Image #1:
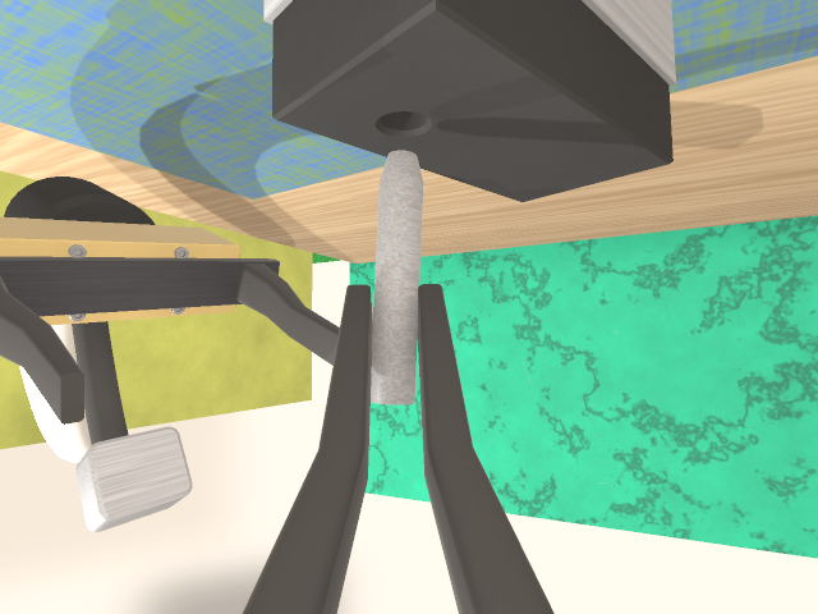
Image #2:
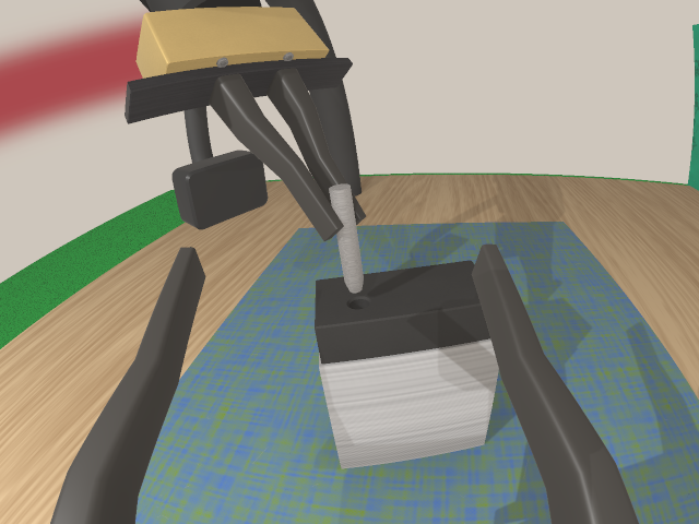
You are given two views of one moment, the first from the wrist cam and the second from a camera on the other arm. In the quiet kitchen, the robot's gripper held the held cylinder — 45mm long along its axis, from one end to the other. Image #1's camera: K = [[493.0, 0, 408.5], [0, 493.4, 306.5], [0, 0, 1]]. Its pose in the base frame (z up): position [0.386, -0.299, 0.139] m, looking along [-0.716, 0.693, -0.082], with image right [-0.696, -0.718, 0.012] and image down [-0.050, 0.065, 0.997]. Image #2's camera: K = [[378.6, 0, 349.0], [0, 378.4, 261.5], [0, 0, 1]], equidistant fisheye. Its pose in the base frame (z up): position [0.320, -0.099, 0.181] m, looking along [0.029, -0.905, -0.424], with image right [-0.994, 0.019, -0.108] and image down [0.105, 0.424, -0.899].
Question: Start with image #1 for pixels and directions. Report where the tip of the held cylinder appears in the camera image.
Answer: (402, 156)
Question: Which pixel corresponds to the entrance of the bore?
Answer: (403, 125)
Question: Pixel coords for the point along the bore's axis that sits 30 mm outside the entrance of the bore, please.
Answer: (405, 284)
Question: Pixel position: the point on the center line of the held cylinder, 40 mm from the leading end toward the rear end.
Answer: (393, 375)
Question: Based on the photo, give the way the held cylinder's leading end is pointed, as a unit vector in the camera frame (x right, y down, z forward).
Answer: [0.04, -1.00, 0.08]
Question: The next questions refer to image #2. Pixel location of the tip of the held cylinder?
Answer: (355, 289)
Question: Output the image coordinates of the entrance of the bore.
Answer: (359, 302)
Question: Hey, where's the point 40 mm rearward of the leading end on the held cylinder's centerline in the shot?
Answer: (341, 199)
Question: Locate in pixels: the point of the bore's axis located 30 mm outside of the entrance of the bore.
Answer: (351, 237)
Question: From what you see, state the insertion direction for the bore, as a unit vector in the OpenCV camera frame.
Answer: [0.11, 0.90, 0.42]
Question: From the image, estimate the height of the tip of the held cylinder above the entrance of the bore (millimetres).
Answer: 6 mm
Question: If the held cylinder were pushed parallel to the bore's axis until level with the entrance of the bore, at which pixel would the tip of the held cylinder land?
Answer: (357, 302)
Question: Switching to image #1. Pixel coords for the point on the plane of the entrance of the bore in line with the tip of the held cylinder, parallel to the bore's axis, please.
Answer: (402, 122)
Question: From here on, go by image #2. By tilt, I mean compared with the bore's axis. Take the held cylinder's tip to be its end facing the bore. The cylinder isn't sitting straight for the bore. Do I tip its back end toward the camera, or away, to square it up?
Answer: Away
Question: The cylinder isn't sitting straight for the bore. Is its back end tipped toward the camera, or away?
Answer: Toward
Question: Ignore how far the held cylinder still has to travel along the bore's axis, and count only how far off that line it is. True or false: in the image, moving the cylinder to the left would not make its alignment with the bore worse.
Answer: False
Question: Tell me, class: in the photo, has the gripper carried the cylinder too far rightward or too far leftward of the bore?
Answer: It has carried it too far leftward.
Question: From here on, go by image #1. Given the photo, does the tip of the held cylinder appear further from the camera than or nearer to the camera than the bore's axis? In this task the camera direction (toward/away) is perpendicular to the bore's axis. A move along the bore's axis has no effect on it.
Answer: Nearer
